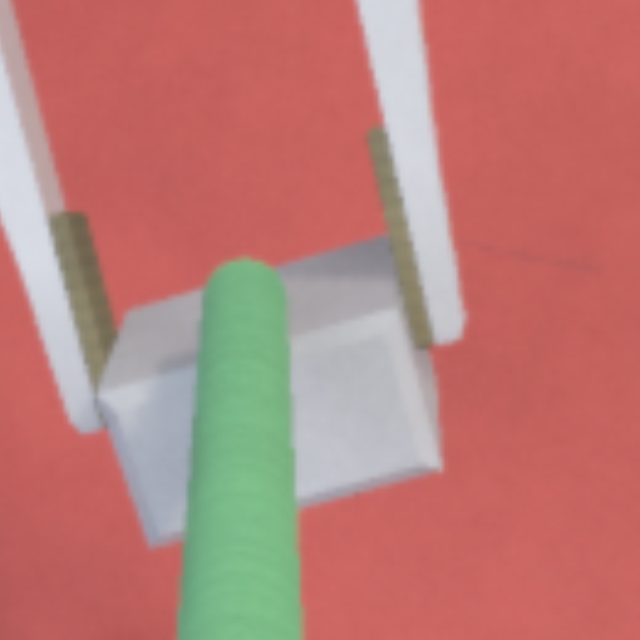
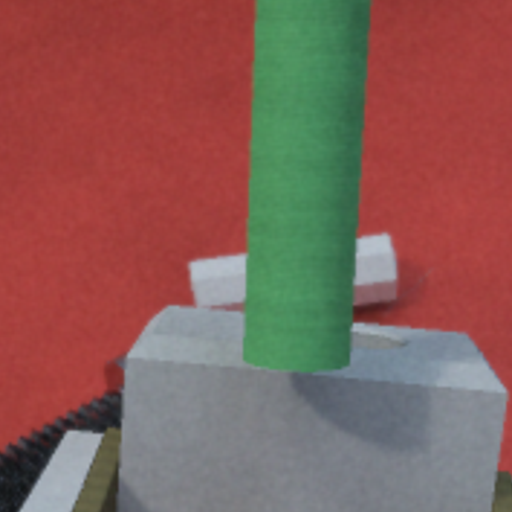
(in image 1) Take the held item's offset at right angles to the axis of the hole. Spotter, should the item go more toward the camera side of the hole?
No
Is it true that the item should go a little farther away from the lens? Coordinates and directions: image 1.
Yes
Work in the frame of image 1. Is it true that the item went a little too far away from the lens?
No
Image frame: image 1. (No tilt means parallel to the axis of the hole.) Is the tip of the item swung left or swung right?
It's swung left.
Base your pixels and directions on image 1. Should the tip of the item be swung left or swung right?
It should be swung right.
